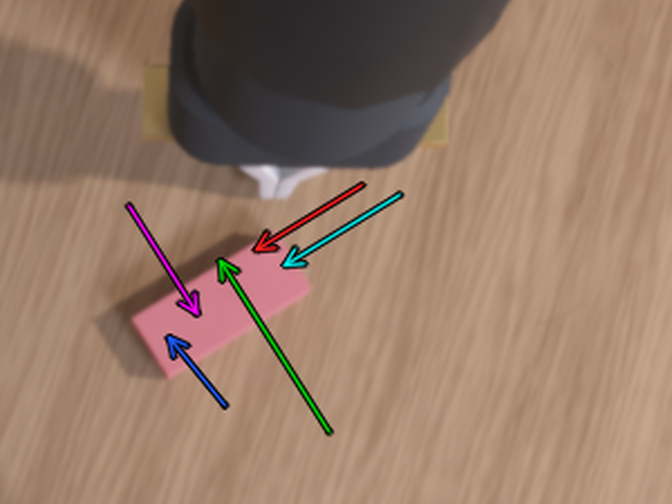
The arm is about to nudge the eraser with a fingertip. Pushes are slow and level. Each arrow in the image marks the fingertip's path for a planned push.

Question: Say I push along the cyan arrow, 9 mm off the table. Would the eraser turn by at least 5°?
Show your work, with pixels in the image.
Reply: The push goes from (400, 194) to (284, 265).
In the image, it goes mostly left.
The center of mass is at (220, 305).
The push's line passes through the center of mass.
Pushing left, through the center of mass, slides it with almost no turn.
Answer: No
